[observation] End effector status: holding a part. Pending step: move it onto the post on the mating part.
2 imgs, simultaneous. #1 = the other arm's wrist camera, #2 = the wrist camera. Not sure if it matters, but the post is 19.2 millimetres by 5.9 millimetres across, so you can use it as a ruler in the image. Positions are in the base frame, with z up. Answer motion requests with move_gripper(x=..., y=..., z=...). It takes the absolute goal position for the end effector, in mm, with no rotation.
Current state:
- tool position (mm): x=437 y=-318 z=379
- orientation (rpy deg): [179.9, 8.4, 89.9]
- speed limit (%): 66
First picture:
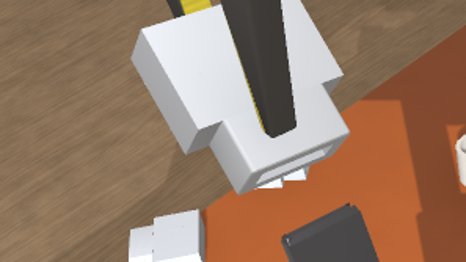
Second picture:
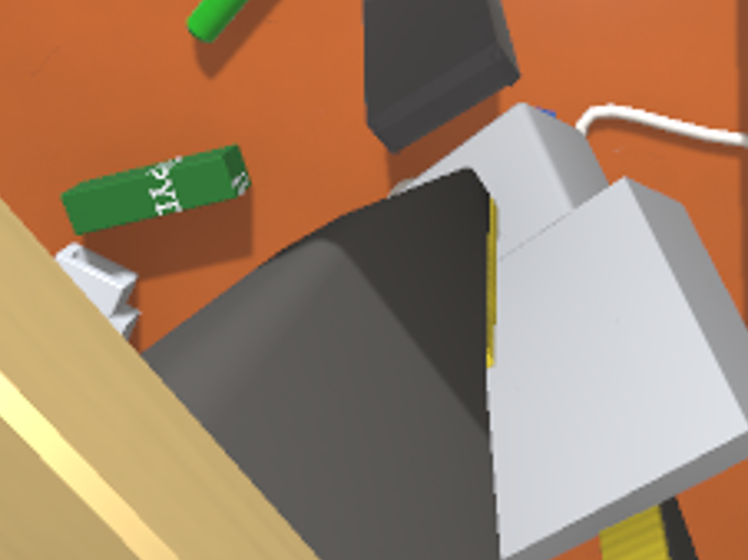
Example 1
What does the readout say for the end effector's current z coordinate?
379
